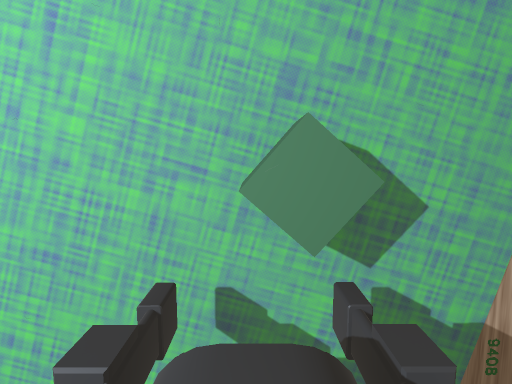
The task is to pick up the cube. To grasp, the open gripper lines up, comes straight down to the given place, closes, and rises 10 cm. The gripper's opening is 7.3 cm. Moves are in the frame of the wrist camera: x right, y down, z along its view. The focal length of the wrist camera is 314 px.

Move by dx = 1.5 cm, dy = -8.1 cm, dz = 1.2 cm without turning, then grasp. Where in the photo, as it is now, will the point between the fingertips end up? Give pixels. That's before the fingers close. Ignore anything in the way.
[284, 137]

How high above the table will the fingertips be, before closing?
1.0 cm

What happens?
It slips out as the fingers close.

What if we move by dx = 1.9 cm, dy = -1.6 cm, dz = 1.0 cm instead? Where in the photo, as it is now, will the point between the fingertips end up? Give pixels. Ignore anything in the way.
[293, 267]

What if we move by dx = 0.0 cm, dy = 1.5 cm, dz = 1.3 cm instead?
[255, 326]

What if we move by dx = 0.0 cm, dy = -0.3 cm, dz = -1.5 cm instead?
[254, 310]
